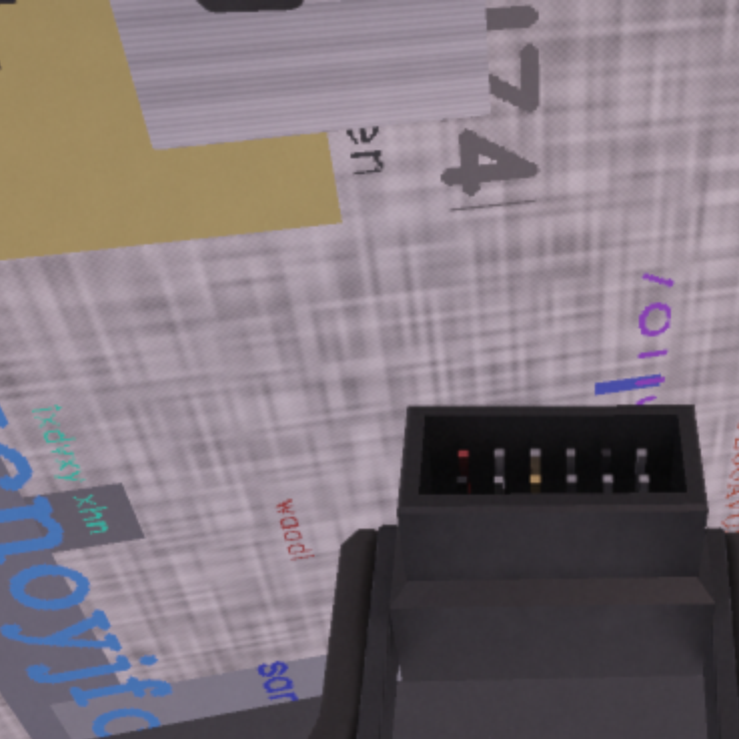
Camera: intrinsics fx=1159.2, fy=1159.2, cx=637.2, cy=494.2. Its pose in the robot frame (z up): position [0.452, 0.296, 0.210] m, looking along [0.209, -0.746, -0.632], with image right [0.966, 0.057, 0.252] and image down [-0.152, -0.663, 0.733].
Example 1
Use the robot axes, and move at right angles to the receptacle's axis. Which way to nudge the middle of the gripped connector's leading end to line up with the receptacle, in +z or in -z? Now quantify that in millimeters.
+z, 7.9 mm
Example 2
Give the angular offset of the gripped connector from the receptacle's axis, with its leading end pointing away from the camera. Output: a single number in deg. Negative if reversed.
0
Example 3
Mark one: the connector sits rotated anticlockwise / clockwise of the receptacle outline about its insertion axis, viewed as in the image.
anticlockwise
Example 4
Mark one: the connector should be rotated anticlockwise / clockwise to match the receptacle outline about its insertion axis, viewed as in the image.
clockwise
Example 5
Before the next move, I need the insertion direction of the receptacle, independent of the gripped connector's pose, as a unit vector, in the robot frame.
[0.00, -1.00, 0.00]
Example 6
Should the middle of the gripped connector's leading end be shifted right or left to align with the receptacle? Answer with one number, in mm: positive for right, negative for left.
14.8
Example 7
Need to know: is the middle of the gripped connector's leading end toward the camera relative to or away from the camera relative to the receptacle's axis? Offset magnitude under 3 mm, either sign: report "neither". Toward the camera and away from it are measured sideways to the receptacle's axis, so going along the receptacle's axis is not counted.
away
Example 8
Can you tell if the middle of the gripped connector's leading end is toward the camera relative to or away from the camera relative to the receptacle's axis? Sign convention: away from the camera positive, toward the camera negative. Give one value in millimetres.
6.5
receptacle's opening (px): (553, 453)
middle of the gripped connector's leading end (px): (320, 100)
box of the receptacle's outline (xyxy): [418, 414, 687, 494]
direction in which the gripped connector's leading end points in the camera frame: [-0.05, 0.66, 0.75]
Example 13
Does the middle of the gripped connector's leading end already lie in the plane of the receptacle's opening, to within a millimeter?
no
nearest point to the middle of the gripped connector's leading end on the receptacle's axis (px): (554, 146)
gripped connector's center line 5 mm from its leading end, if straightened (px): (308, 26)
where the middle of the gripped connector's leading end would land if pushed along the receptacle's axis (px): (370, 410)
